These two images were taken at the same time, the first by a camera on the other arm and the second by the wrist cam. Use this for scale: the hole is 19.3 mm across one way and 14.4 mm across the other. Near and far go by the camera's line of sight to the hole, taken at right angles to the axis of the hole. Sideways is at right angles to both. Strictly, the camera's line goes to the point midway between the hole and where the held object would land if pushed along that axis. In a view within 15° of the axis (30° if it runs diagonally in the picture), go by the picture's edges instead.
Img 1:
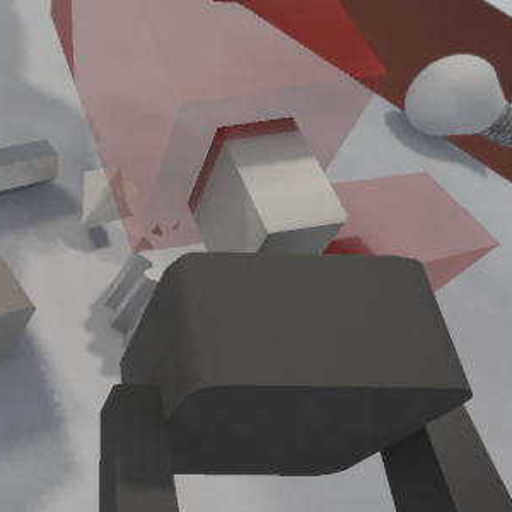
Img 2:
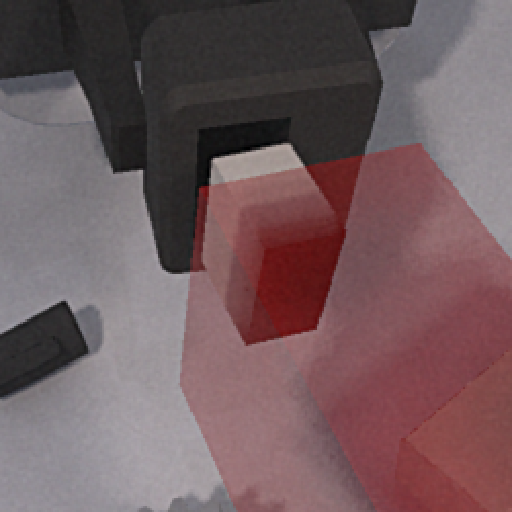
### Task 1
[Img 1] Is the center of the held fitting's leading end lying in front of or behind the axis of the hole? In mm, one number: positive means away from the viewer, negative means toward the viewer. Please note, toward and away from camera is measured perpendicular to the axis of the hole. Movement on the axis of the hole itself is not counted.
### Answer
-1
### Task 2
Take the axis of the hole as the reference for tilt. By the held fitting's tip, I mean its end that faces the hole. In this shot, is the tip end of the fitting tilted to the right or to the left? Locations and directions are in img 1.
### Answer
It's tilted to the right.
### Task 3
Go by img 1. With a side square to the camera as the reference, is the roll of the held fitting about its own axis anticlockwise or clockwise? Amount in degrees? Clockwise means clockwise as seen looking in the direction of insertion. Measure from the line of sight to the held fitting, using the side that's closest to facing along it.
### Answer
Anticlockwise, 35°
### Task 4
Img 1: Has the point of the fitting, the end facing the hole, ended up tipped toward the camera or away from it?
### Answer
Away from it
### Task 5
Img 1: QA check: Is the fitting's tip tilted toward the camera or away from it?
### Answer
The tip is tilted 5° away from the camera.
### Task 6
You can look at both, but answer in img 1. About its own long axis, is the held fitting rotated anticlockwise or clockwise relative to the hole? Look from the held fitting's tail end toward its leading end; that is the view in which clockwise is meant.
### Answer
Clockwise
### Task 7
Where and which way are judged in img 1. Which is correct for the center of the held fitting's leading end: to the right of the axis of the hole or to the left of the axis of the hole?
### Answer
Right
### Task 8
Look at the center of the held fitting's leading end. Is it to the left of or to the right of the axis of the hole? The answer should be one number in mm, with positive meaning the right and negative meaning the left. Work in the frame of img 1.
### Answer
2
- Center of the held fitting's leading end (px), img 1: [283, 262]
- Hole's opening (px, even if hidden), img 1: [279, 309]
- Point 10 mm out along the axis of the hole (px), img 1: [266, 255]
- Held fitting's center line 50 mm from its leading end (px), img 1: [182, 50]
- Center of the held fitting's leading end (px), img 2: [241, 202]
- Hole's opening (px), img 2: [238, 183]
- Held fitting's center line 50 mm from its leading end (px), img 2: [381, 445]
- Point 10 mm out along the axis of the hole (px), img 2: [251, 224]
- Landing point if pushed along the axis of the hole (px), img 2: [232, 173]
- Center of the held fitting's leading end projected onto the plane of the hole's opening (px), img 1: [294, 302]
